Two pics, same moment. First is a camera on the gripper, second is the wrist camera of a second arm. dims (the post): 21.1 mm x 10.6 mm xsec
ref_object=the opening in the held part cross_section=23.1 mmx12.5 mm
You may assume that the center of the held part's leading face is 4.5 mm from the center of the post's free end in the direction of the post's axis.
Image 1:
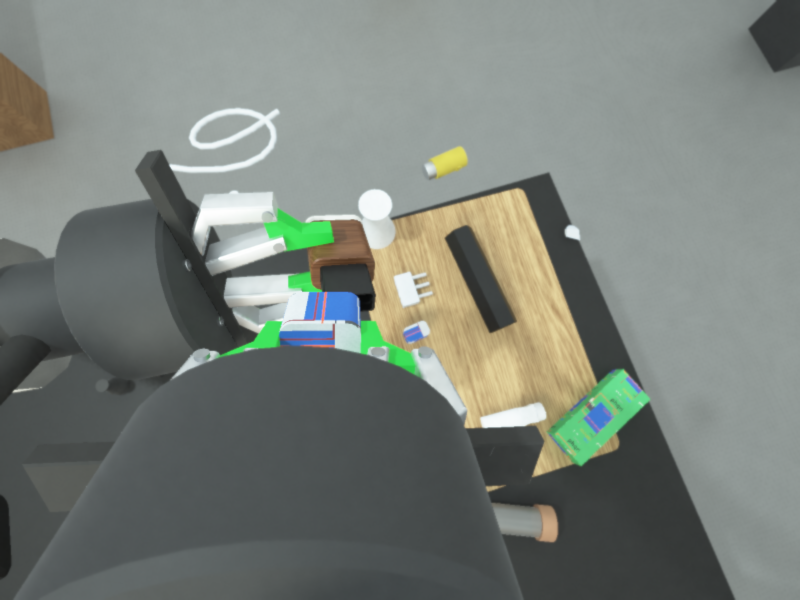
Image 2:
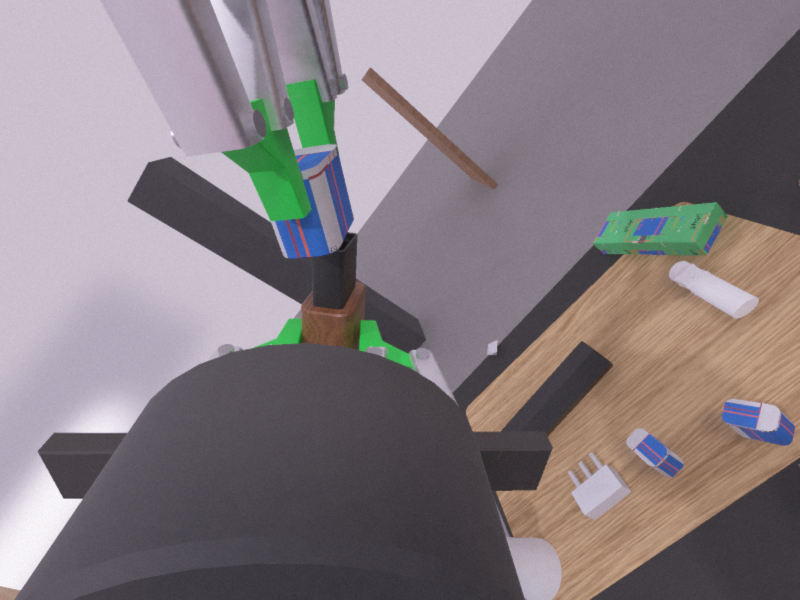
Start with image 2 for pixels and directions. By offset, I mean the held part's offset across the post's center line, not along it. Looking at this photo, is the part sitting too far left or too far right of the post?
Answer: It's sitting too far left.

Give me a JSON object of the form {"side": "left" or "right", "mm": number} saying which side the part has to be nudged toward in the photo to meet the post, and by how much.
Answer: {"side": "right", "mm": 5}

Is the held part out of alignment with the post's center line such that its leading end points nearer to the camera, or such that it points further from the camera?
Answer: Further

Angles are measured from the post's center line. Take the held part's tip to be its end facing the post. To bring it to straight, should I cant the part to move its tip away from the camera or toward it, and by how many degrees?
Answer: Tip toward the camera, 5°

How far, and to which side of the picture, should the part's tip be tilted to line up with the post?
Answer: 15° to the left

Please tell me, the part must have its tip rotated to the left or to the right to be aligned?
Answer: To the left.

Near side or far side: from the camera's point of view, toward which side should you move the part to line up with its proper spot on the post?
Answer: Far side

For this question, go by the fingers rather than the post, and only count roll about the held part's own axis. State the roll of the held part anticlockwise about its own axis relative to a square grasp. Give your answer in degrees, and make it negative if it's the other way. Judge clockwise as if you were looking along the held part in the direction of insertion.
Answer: 0

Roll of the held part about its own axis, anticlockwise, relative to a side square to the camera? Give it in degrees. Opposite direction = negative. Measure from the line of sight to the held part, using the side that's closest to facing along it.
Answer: -23
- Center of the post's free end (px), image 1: x=350, y=303
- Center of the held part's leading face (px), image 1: x=324, y=310
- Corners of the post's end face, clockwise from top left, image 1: x=324, y=296, x=376, y=292, x=374, y=310, x=325, y=315
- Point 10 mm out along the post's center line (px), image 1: x=354, y=320
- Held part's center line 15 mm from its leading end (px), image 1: x=322, y=331
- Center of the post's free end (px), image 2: x=336, y=240
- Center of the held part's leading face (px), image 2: x=320, y=236
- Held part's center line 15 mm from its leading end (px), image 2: x=306, y=187
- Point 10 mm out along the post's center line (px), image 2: x=336, y=210
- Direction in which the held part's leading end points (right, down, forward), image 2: [0.16, 0.82, 0.55]
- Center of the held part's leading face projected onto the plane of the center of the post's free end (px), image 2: x=321, y=250
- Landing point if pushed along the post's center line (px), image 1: x=323, y=302
